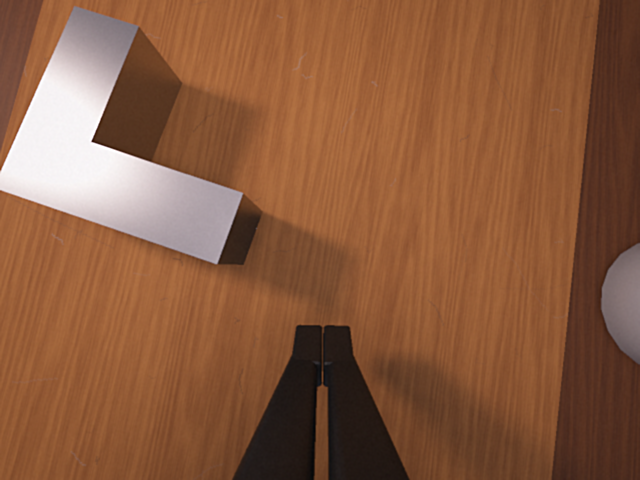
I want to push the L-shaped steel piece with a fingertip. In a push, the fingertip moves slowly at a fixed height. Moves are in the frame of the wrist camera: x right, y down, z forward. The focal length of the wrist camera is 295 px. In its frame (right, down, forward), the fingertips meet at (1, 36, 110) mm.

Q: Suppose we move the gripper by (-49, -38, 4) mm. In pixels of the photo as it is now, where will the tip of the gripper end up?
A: (196, 233)

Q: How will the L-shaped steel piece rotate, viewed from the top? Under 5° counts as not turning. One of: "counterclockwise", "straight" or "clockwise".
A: straight
